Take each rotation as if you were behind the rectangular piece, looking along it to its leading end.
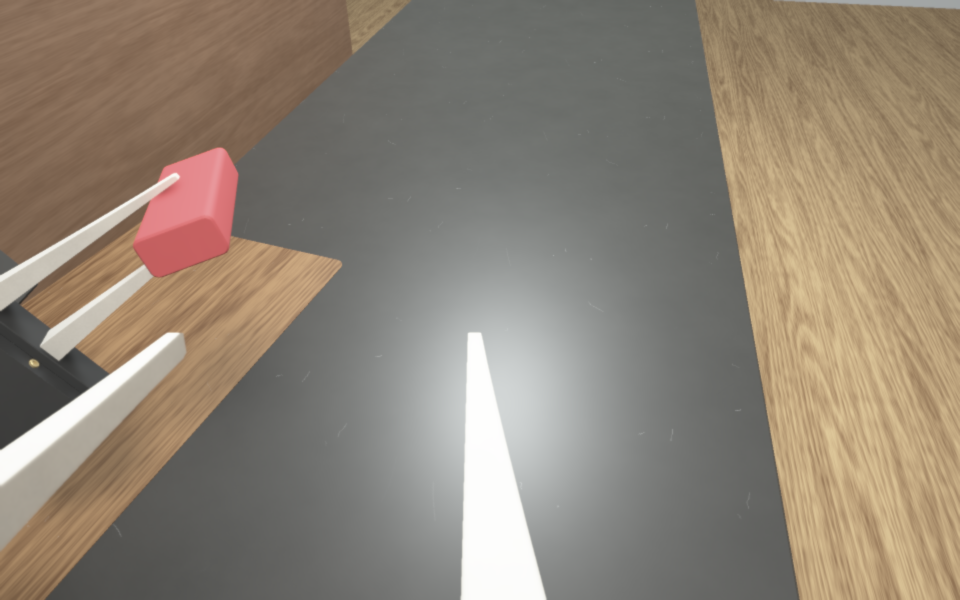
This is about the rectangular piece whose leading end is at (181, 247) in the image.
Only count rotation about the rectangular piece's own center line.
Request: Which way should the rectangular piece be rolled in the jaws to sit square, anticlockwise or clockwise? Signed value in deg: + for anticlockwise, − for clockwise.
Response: -15
